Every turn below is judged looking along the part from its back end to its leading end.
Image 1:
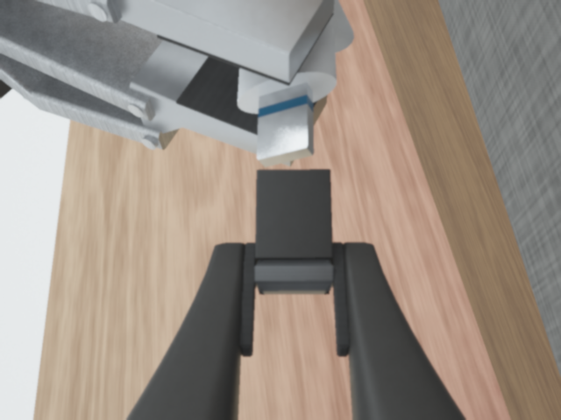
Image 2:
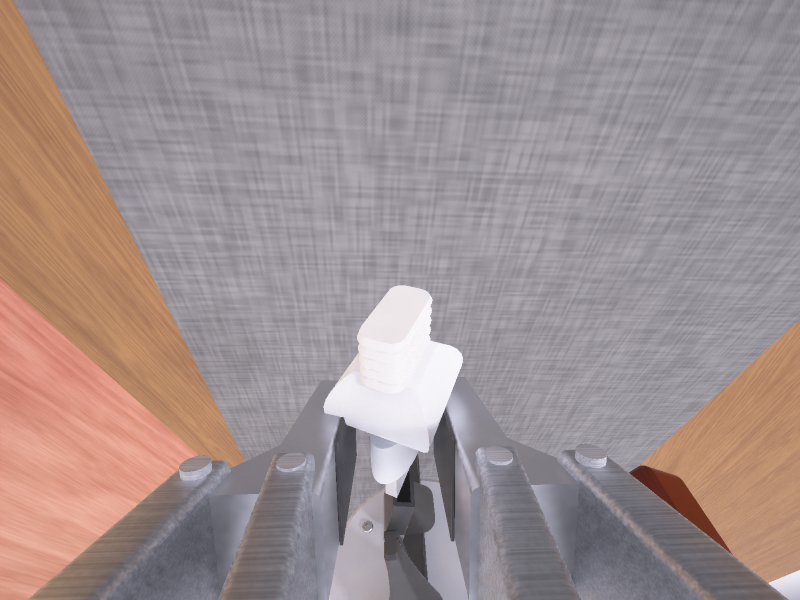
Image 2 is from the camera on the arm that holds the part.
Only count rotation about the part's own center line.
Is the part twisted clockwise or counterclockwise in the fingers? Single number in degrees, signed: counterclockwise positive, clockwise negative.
-24
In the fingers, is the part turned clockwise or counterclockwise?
Clockwise
